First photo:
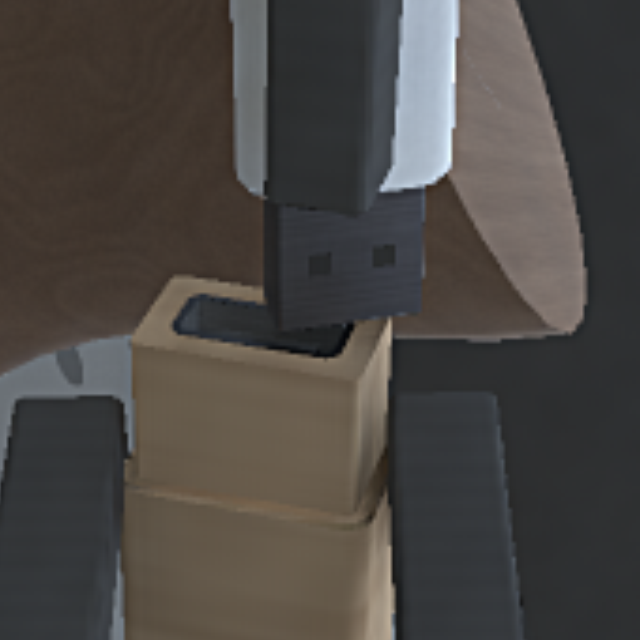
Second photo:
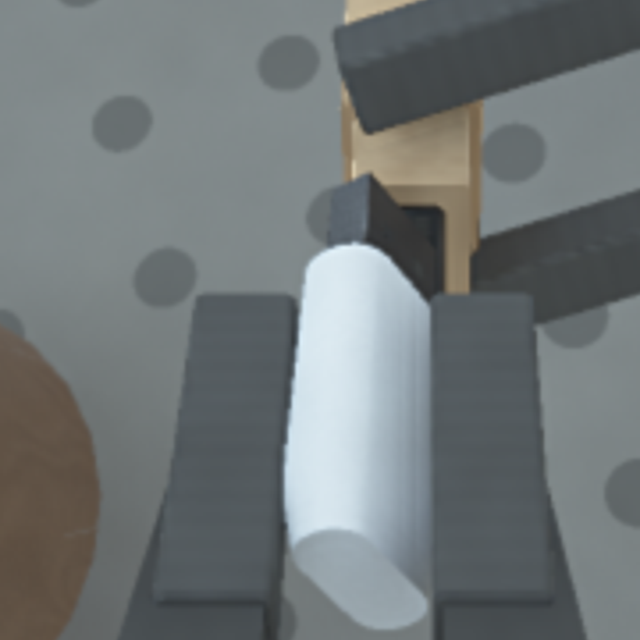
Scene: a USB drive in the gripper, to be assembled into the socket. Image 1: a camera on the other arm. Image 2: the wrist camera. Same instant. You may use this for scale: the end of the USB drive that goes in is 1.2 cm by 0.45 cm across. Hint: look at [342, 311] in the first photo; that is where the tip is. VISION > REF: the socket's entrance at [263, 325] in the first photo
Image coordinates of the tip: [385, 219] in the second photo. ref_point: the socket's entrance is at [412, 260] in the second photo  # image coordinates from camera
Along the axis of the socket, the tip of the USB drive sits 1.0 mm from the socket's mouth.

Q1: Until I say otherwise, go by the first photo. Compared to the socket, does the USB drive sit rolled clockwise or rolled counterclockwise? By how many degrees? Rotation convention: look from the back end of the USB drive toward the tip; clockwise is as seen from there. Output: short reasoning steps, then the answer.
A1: Across its tip, its midline runs from [271, 321] to [413, 301]
Matched to the socket, that would run from [271, 302] to [415, 321]
So it's rolled about 32° counterclockwise
=> 32° counterclockwise

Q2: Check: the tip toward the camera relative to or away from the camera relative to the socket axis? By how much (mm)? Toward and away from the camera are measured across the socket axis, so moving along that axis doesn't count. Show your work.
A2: The first photo: tip at [342, 311], socket at [263, 325]
The second photo: tip at [385, 219], socket at [412, 260]
Let g be the gap along the axis, d the offset away from the first photo's camera, and s the offset to the right in the first photo
s ≈ 6.4 mm
In the first photo it looks 1.2 mm out along the axis: 0.86 g + 0.51 d - 0.01 s = 1.2
In the second photo it looks -2.6 mm across the axis (right is positive): -0.96 d - 0.27 s = -2.6
Solving: g = 0.9 mm, d = 0.9 mm
=> 0.9 mm away

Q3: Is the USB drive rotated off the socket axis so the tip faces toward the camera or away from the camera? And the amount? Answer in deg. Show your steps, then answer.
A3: If it were straight, the USB drive would be seen about 60° from end-on
It's seen about 62° from end-on
Its back end leans 62 - 60 = 2° away from the camera, so its tip points toward the camera
=> 2° toward

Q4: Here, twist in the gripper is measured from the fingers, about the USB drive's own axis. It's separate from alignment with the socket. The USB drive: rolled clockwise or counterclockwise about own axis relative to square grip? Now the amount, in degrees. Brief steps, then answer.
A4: Across its tip, its midline runs from [271, 321] to [413, 301]
Square in the fingers, that would run from [271, 302] to [415, 321]
So it's rolled about 32° counterclockwise
=> 32° counterclockwise

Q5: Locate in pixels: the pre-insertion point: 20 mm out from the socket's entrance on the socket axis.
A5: [265, 94]

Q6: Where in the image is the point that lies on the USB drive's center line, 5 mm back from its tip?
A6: [343, 255]

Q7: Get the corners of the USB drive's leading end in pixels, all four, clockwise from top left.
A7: [263, 309], [404, 289], [422, 314], [278, 335]

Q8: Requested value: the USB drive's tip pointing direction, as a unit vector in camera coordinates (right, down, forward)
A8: [-0.01, 0.84, 0.55]

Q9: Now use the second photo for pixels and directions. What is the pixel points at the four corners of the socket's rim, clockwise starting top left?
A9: [384, 210], [438, 209], [438, 308], [386, 309]

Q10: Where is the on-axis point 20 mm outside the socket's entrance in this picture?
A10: [411, 401]

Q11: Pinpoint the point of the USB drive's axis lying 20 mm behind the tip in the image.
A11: [375, 366]

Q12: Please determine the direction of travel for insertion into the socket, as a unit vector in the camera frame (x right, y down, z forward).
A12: [0.01, -0.67, 0.74]

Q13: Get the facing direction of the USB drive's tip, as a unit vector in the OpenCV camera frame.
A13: [0.04, -0.70, 0.72]

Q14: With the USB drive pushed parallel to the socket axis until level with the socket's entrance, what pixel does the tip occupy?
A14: [385, 213]

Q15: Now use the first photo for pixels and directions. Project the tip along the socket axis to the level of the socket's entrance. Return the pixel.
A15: [342, 322]
